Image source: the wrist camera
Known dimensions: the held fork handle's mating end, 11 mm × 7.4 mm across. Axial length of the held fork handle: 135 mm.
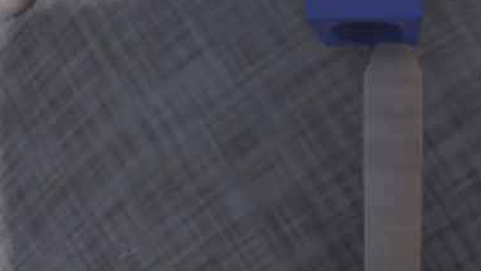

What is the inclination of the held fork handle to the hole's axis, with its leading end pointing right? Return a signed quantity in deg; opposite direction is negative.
0
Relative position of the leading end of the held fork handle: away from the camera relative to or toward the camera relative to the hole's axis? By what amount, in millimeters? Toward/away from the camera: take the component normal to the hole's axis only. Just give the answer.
away, 4.6 mm
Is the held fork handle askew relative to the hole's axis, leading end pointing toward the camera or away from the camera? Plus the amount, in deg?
0°
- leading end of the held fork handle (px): [392, 47]
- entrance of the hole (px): [368, 32]
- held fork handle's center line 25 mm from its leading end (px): [392, 232]
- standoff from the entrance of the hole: 1.0 mm
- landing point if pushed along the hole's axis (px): [392, 40]
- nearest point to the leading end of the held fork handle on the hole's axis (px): [368, 40]
